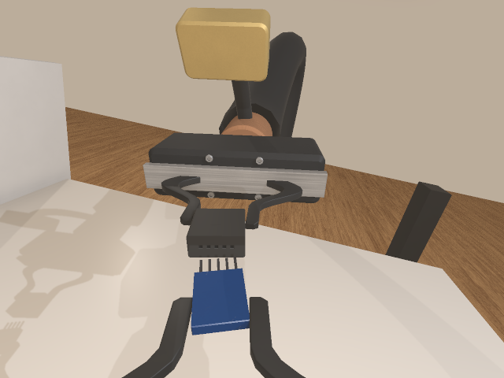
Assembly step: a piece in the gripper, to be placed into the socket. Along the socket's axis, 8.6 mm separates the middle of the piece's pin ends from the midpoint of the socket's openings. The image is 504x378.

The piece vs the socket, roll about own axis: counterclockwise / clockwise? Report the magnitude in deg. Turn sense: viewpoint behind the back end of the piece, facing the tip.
0°
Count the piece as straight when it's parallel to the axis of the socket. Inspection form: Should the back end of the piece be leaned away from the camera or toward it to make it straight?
The back end should be leaned 2° toward the camera.
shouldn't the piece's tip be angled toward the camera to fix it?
no
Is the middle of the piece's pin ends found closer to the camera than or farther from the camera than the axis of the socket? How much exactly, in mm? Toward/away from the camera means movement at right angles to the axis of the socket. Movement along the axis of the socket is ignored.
0.6 mm closer
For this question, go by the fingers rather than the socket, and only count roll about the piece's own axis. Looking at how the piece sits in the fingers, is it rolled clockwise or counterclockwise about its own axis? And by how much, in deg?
0°
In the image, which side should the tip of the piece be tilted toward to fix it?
Right
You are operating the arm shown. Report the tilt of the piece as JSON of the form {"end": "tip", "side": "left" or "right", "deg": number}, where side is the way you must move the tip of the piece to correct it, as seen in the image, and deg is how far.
{"end": "tip", "side": "right", "deg": 7}
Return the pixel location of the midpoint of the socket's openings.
[216, 246]
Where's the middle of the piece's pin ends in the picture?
[218, 259]
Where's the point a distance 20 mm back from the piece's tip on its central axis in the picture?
[219, 300]
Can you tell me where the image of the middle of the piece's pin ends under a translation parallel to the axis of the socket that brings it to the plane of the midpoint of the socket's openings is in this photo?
[219, 246]
